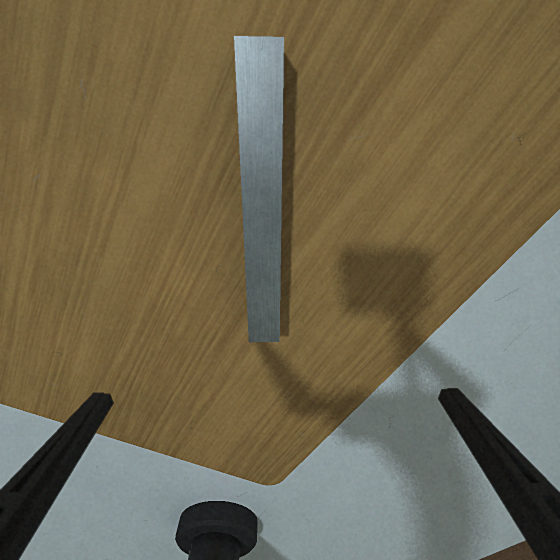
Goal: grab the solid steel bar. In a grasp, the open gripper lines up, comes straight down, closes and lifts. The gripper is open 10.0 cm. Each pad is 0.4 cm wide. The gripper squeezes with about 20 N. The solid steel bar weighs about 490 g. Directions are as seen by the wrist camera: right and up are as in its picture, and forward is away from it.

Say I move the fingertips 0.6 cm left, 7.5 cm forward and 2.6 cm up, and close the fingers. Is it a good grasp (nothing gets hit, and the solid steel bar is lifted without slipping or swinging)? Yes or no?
No

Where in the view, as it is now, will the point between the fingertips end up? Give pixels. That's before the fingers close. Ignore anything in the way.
(268, 295)

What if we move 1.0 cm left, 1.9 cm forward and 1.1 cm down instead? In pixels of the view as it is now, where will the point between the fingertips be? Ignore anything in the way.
(250, 404)

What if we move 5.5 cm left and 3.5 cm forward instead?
(149, 362)

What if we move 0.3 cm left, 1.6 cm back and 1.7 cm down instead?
(265, 486)

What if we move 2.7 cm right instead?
(364, 395)
